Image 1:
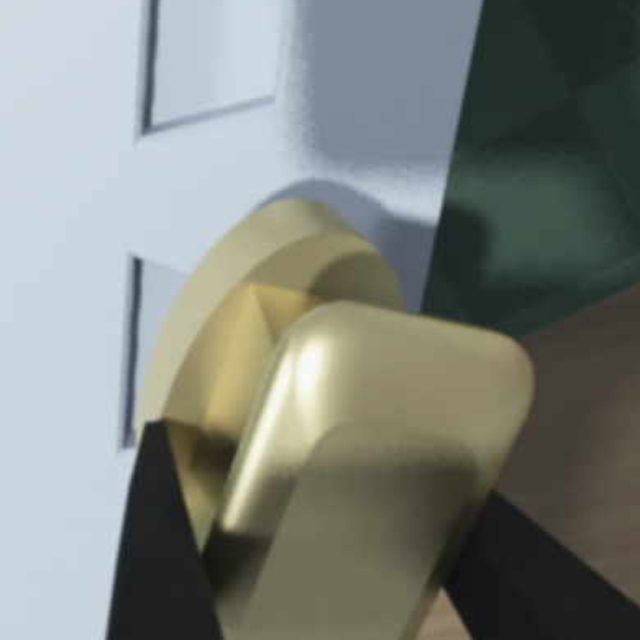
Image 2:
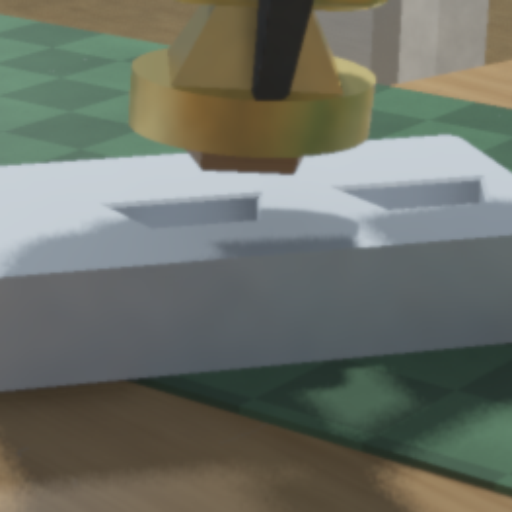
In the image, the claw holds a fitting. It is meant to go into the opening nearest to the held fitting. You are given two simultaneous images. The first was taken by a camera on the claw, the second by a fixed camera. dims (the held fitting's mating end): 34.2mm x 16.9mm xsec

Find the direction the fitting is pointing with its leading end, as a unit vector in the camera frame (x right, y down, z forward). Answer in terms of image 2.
[-0.07, 0.79, 0.61]
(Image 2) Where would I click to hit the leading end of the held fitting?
[245, 158]
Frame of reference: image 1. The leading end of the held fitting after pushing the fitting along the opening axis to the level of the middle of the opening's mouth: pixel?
[235, 315]
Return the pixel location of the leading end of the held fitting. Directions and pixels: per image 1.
[237, 355]
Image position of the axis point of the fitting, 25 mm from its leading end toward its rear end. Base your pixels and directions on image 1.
[279, 443]
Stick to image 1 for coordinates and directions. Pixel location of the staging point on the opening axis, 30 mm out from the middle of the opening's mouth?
[178, 463]
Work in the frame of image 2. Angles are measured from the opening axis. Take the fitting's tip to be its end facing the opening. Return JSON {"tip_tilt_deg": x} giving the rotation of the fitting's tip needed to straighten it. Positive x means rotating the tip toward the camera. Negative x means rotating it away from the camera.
{"tip_tilt_deg": 10.5}
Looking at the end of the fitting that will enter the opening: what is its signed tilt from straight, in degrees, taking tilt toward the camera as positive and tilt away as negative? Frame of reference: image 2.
-10.5°
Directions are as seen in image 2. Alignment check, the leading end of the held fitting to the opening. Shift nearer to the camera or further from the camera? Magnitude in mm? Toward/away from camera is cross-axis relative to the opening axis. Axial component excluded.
5 mm further
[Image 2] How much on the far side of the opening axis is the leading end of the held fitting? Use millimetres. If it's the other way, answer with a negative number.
-5
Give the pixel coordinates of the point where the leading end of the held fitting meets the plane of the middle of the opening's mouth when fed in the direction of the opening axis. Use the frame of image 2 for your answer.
[244, 216]
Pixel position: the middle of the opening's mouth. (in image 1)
[185, 365]
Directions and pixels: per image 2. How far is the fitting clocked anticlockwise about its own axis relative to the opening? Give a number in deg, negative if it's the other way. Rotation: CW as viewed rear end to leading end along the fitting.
-12.0
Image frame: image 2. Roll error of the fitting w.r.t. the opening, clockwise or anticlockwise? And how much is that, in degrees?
12.0° clockwise
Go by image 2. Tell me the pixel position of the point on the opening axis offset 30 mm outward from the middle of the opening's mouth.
[194, 89]
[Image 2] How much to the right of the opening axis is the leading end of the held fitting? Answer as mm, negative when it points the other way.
12
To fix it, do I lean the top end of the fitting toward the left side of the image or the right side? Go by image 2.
Left side
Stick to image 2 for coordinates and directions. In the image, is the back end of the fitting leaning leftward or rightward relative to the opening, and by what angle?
Rightward, 4.2°
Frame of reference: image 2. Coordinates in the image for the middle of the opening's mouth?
[194, 210]
